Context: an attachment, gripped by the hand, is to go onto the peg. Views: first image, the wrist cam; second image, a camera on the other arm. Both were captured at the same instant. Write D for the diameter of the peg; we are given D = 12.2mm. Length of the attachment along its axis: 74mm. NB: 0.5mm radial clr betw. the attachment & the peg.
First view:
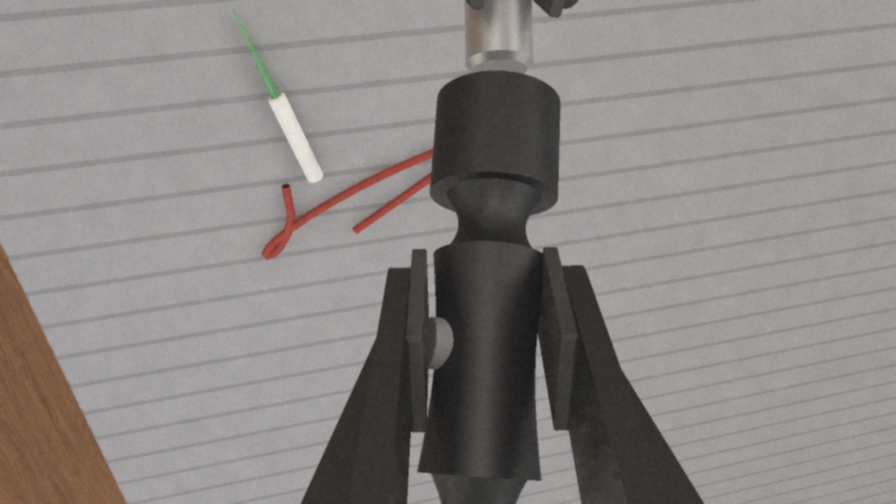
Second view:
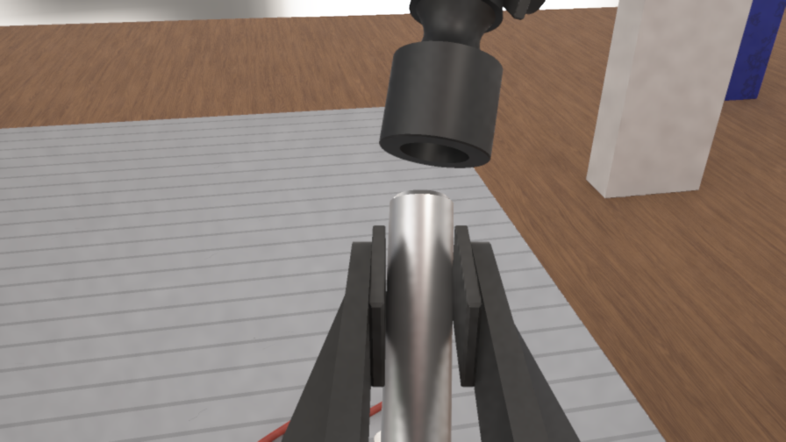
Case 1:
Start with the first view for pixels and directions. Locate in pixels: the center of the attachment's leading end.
[498, 101]
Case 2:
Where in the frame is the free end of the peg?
[499, 70]
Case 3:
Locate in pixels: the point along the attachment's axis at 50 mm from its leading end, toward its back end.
[483, 397]
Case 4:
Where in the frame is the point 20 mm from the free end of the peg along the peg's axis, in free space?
[501, 179]
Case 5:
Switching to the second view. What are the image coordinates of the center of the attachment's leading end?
[434, 153]
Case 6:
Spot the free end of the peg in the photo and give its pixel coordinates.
[421, 197]
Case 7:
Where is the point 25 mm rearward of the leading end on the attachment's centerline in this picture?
[453, 28]
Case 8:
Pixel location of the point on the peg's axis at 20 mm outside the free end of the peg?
[423, 101]
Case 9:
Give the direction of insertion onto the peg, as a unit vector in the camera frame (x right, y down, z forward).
[-0.03, 0.96, -0.27]
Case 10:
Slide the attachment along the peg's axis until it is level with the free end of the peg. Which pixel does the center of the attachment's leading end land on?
[433, 191]
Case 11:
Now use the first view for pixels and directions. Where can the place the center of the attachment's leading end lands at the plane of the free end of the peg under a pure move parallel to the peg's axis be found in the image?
[497, 60]
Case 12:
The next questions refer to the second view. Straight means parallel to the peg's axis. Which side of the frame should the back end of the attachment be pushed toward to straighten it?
Left
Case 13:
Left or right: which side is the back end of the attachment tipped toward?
Right
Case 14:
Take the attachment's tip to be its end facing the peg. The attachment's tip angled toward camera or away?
away
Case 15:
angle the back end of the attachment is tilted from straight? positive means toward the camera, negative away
+7°
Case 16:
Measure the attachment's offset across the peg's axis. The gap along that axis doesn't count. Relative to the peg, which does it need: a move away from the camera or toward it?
away
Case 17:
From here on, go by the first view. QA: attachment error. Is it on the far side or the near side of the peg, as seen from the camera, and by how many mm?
Near side, 4.6 mm
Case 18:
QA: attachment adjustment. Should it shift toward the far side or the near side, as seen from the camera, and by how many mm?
Far side, 4.6 mm
